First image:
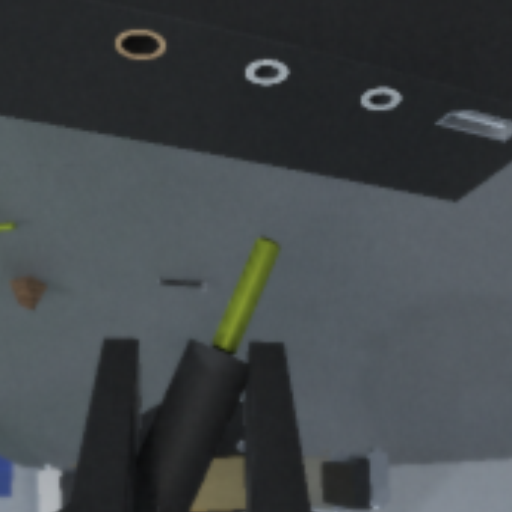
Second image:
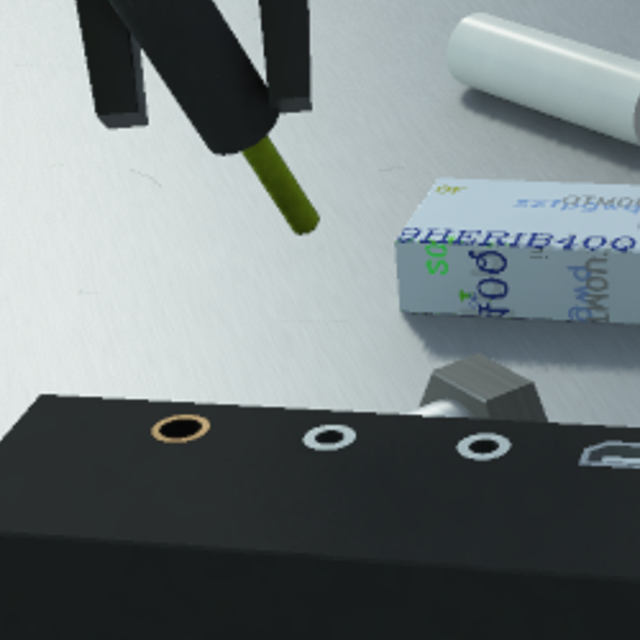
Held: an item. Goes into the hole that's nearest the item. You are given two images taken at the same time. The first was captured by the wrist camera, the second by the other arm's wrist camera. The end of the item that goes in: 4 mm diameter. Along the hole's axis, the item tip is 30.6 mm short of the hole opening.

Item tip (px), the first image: (270, 240)
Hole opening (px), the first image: (266, 72)
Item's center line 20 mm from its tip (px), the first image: (216, 364)
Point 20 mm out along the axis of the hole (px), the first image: (268, 180)
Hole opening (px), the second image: (329, 437)
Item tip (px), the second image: (308, 227)
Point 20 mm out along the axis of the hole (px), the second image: (316, 305)
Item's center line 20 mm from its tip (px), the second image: (235, 114)
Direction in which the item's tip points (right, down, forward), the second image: [0.41, 0.61, 0.67]
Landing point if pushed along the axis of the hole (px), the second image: (329, 433)
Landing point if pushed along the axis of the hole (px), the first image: (267, 67)
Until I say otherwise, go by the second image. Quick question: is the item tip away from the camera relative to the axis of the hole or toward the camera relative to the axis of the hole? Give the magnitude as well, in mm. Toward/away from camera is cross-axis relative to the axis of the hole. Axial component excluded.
Away, 1.3 mm
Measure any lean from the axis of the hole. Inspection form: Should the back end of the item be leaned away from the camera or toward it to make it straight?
The back end should be leaned 15° away from the camera.
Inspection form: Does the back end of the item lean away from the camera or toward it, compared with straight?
The back end leans 15° toward the camera.
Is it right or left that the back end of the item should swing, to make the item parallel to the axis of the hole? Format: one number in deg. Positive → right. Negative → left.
22
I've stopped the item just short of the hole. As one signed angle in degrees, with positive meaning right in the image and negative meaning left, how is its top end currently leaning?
-22°
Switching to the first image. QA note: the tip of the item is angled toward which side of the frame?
Right
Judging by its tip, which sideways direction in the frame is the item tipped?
Right
